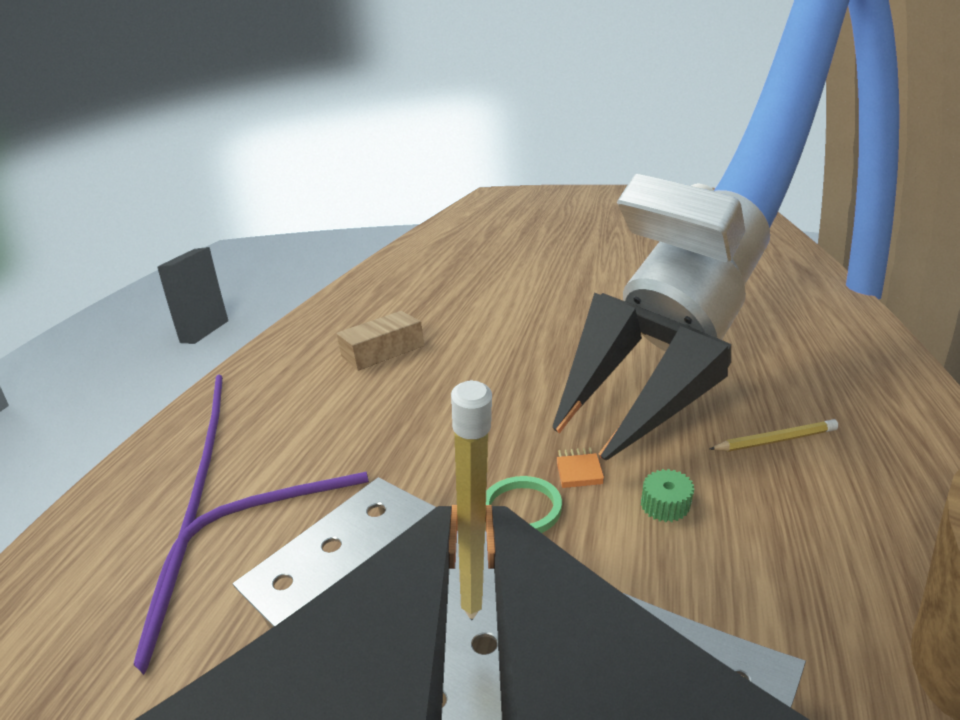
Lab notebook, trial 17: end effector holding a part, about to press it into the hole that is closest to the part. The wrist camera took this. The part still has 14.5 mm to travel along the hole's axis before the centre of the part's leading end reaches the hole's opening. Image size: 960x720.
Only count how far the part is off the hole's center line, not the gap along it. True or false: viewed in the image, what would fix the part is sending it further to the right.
True
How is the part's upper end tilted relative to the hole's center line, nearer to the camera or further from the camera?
Nearer
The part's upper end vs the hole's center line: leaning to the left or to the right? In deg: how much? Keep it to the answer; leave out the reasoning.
4° right
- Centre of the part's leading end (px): (471, 619)
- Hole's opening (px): (484, 643)
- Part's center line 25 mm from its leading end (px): (471, 583)
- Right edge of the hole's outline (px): (497, 641)
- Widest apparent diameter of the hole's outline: 26 px
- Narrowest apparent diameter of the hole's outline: 21 px
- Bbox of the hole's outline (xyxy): [471, 633, 497, 653]
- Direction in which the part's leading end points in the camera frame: [0.00, 0.78, 0.62]
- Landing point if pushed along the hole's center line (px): (475, 643)
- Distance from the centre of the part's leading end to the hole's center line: 2.9 mm
